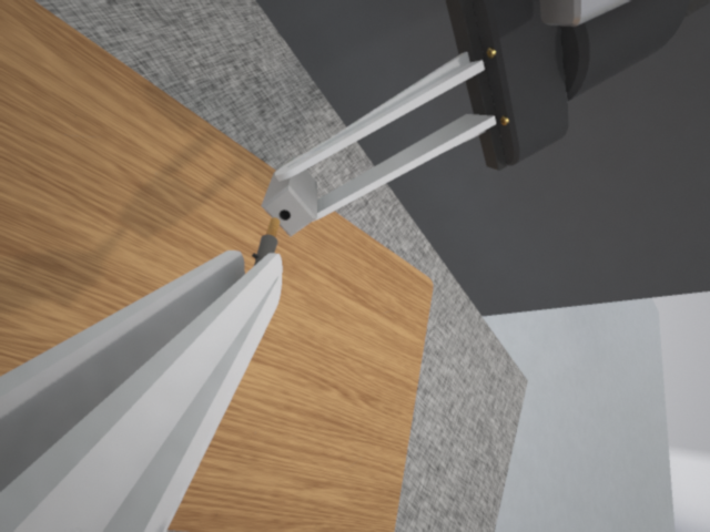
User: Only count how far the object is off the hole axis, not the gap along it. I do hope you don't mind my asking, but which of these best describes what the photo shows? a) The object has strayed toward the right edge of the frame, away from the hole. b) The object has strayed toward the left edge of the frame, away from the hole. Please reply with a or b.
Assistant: b
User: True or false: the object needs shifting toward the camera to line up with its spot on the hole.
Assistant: True
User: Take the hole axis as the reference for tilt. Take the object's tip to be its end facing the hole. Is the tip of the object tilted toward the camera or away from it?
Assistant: toward
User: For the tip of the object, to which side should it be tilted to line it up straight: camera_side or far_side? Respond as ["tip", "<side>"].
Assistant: ["tip", "far_side"]
